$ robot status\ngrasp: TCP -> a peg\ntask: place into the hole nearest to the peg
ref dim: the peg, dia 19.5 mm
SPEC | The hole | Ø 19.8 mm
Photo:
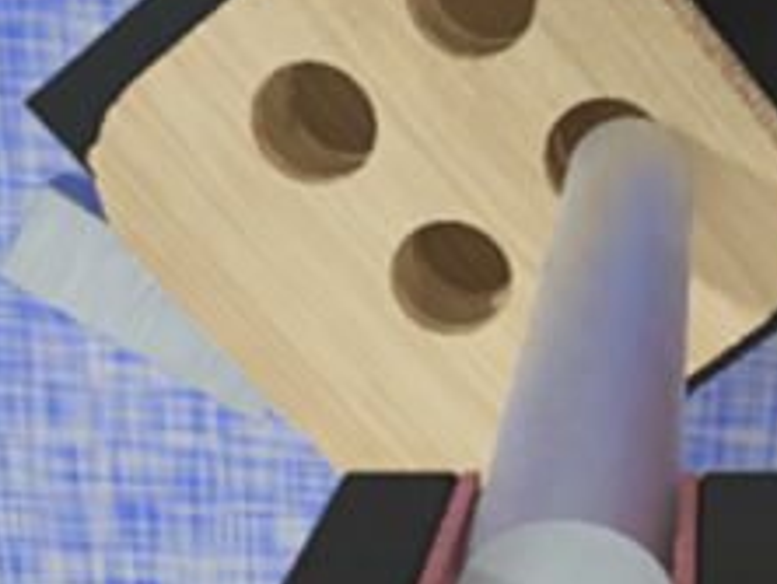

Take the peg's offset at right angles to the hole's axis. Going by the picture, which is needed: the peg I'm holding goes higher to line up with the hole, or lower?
higher
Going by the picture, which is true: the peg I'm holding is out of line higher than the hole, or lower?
lower
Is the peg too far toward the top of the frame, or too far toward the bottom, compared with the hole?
Too far toward the bottom
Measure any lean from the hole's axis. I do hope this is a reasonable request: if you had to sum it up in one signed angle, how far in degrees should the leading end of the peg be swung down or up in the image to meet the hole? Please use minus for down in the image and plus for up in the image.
-8°
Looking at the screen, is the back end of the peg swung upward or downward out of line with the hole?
downward
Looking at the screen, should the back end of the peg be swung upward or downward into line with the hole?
upward
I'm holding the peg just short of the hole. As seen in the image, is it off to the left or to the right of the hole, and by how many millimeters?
To the right, 4 mm
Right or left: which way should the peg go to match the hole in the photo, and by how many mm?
Left, 4 mm
